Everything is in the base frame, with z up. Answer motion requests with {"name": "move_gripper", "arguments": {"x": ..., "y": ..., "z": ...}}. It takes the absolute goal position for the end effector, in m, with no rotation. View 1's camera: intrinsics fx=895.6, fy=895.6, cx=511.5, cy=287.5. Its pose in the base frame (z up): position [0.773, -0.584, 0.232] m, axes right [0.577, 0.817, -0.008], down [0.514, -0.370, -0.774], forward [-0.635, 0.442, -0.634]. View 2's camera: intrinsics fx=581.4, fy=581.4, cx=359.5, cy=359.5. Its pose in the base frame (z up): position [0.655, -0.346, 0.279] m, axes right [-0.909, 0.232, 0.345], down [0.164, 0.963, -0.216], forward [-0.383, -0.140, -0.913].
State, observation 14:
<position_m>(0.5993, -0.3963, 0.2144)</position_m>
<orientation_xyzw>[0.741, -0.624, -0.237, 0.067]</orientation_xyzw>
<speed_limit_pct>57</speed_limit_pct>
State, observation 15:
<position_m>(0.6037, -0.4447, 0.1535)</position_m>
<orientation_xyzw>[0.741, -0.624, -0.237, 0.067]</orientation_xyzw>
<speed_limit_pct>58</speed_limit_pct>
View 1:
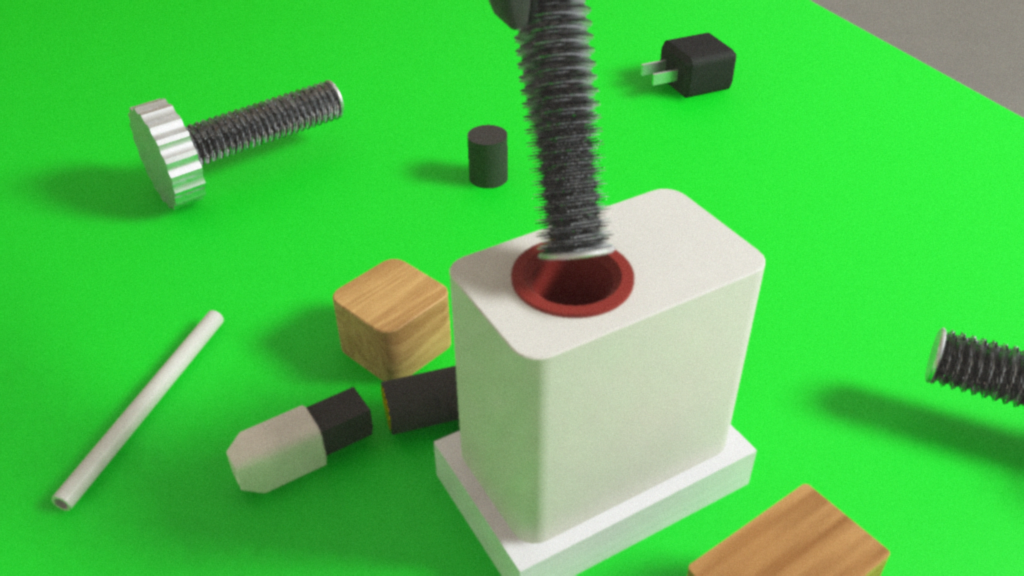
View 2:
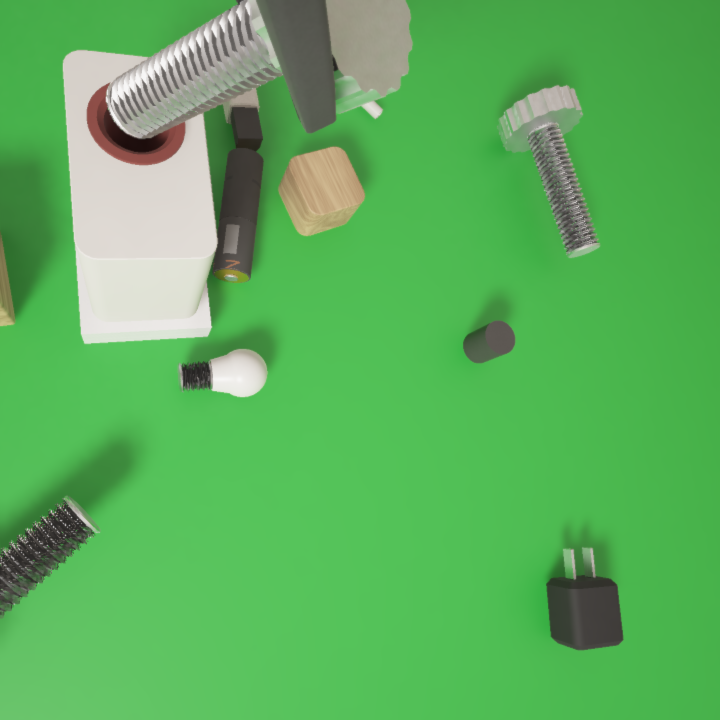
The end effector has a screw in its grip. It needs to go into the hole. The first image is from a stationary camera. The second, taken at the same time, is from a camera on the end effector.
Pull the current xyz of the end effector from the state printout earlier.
(0.6037, -0.4447, 0.1535)

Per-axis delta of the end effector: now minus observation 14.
(0.0044, -0.0484, -0.0609)

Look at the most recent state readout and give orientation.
[0.741, -0.624, -0.237, 0.067]
